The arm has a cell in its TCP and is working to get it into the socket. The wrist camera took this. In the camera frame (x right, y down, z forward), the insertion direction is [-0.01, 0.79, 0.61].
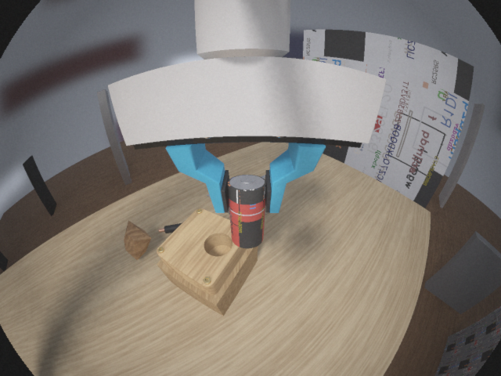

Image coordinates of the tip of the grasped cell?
[247, 237]
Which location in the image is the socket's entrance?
[218, 244]
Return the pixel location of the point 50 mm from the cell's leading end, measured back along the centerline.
[247, 181]
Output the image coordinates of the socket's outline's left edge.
[203, 245]
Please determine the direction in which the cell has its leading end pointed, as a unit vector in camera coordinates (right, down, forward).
[-0.02, 0.88, 0.47]
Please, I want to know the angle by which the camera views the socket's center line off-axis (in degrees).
36.7°
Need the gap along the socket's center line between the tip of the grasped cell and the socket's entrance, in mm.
18.6 mm
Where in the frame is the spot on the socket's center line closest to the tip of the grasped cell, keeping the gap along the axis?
[214, 231]
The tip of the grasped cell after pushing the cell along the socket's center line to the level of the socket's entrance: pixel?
[247, 250]
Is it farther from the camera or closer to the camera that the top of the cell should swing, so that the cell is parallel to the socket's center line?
Closer
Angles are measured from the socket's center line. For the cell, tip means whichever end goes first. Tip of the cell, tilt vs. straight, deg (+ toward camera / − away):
9.5°
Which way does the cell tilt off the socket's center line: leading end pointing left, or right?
Left
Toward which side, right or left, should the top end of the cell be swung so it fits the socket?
left
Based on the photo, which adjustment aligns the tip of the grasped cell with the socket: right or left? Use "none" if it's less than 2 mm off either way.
Left
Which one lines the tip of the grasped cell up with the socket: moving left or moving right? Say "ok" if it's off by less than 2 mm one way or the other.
Left
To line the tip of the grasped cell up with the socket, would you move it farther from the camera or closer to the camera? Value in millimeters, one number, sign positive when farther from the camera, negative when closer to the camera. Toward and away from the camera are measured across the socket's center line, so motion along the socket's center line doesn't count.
+11.1
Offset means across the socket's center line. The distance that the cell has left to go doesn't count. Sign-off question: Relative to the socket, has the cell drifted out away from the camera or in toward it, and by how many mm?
In toward the camera, 11.1 mm
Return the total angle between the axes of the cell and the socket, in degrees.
9.9°
